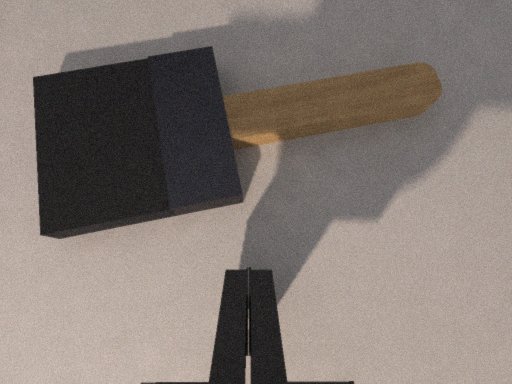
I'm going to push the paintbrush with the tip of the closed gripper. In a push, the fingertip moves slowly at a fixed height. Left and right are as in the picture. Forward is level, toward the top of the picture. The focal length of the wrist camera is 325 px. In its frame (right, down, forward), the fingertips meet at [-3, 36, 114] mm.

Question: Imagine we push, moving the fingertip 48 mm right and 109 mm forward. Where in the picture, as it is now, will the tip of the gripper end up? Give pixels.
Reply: [361, 32]

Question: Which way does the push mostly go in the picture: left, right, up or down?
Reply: up

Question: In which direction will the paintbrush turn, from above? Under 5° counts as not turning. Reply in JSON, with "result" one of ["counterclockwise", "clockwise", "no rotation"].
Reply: {"result": "counterclockwise"}

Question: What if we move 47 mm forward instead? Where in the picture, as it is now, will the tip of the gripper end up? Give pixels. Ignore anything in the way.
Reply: [249, 166]
